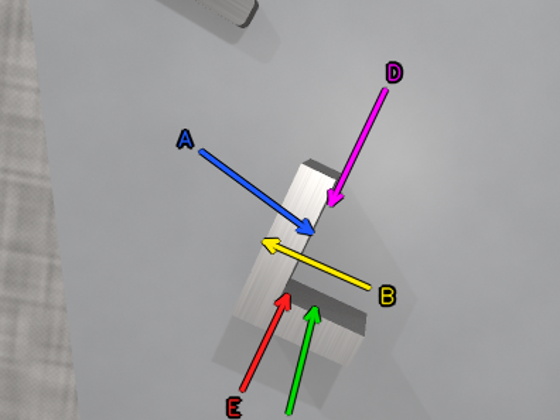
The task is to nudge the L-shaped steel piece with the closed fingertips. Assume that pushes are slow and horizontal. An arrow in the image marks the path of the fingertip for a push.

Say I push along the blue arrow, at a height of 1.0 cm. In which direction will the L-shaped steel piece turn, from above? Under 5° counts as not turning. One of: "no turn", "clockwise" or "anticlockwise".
clockwise
